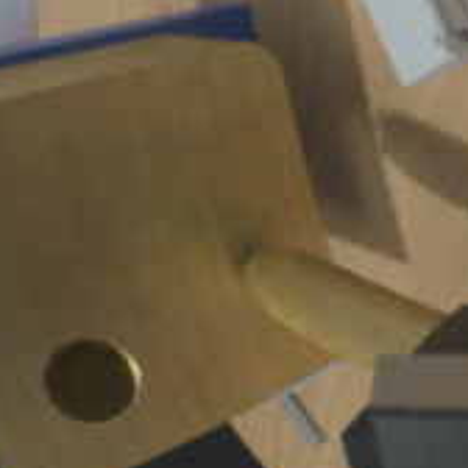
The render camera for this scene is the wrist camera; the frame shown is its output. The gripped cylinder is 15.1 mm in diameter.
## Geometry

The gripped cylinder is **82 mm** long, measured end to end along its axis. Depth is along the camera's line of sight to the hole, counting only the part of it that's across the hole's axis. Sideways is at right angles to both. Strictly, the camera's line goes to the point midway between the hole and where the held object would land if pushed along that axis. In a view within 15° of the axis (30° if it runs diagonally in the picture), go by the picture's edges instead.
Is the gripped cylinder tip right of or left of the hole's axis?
right
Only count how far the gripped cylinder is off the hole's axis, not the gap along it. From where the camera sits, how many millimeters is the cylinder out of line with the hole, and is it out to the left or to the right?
41.7 mm, to the right
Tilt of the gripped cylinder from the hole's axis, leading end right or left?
left
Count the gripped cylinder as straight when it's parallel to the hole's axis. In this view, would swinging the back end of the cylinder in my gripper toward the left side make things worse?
No
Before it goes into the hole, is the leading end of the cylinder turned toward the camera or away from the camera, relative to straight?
toward
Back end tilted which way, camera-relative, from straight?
Away from the camera.
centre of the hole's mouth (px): [92, 384]
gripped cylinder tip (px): [263, 267]
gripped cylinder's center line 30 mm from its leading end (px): [381, 330]
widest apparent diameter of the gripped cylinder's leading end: 42 px
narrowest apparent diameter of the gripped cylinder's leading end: 30 px
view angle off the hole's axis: 30°
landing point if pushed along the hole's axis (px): [257, 264]
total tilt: 15°
